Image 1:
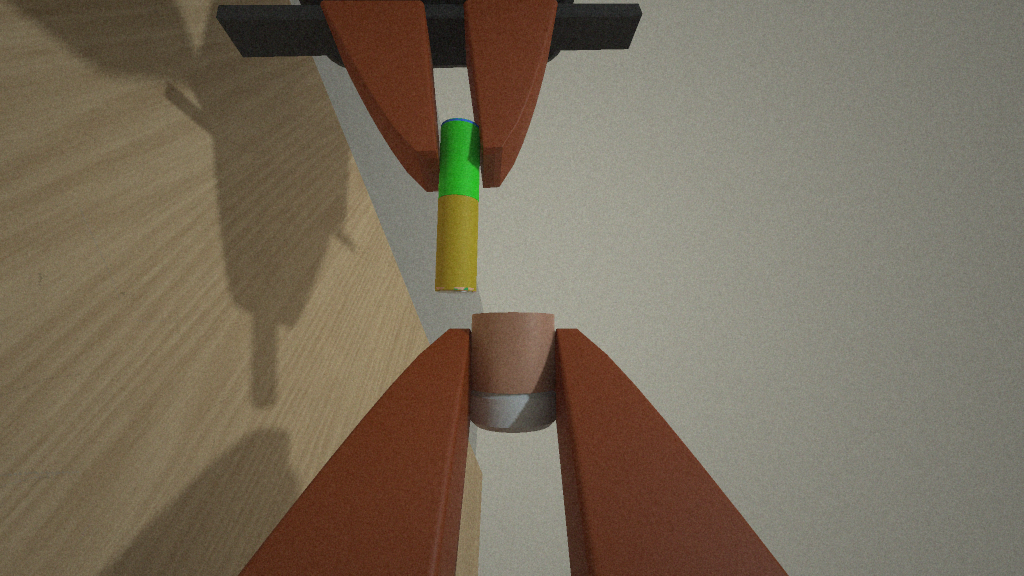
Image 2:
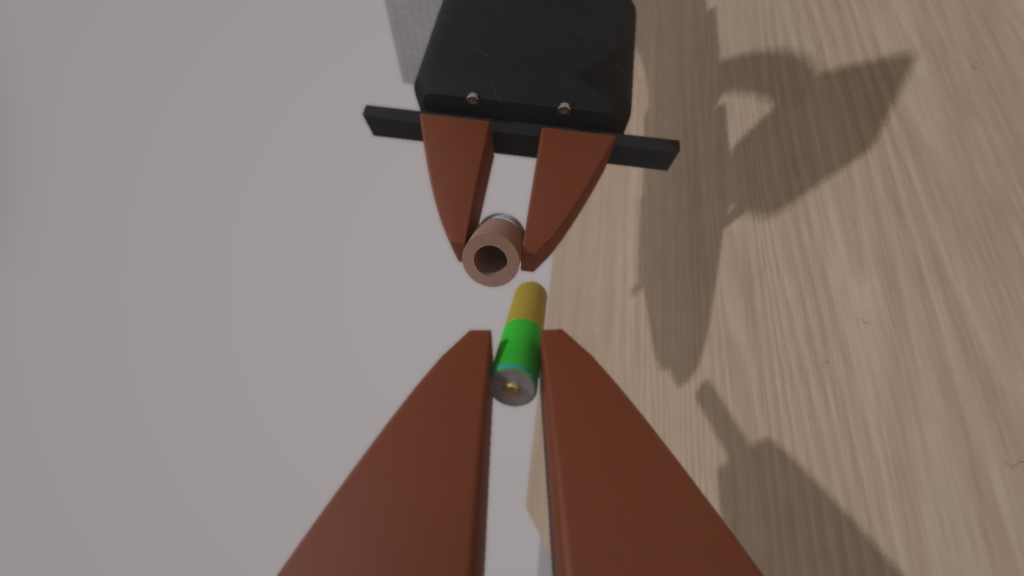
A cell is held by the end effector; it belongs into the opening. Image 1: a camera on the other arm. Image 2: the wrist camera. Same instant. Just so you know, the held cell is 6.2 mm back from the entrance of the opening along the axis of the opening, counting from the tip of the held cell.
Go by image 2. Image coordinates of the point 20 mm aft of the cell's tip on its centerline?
(524, 328)
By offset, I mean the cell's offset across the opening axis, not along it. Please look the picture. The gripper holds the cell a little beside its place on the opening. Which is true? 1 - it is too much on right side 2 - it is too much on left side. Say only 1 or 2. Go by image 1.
2
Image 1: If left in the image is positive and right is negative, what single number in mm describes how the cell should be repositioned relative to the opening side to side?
-14.1 mm
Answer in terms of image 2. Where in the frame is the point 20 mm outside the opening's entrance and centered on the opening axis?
(477, 290)
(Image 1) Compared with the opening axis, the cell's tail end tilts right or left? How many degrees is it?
1° right
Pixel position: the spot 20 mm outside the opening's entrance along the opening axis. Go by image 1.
(513, 232)
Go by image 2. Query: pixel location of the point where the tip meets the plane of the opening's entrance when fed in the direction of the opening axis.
(532, 286)
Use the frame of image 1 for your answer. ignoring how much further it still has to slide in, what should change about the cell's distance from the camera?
make it closer
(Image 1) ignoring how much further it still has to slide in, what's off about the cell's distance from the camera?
it's too far
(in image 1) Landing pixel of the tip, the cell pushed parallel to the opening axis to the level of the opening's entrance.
(455, 316)
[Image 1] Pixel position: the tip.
(455, 292)
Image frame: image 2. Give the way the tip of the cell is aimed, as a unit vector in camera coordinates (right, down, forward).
[0.13, -0.41, 0.90]
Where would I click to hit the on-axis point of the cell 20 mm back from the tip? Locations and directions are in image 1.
(458, 216)
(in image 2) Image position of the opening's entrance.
(490, 261)
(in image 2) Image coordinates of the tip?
(530, 295)
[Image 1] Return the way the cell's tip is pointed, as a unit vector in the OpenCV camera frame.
[-0.02, 1.00, -0.08]
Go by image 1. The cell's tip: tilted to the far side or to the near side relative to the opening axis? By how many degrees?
4° to the far side
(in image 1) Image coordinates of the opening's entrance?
(513, 315)
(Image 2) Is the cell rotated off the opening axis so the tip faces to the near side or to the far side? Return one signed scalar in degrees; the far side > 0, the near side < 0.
4
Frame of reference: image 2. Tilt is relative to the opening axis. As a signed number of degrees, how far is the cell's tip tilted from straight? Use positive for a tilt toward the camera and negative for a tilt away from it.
-4°
